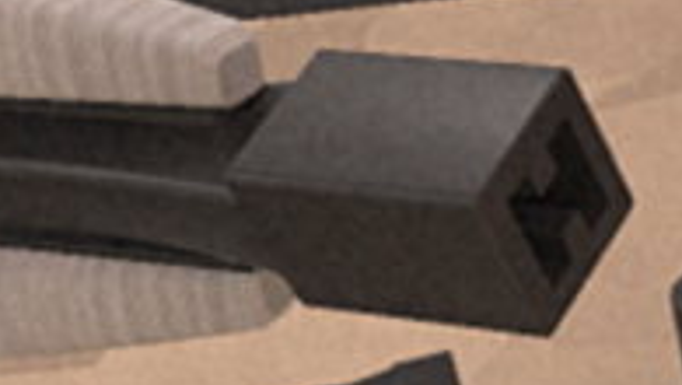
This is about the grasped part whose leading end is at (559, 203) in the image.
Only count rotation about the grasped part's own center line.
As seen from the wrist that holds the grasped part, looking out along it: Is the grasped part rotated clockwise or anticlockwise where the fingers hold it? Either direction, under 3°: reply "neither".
Clockwise

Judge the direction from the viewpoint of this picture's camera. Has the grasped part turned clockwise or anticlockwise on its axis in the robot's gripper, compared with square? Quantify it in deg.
22° anticlockwise

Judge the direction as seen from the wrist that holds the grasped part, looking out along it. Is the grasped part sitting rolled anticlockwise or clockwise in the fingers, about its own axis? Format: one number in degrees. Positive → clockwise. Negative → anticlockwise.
+22

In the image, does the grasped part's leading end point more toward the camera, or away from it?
Toward

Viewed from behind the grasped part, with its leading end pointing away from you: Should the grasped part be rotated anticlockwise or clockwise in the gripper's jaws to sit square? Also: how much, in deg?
22° anticlockwise
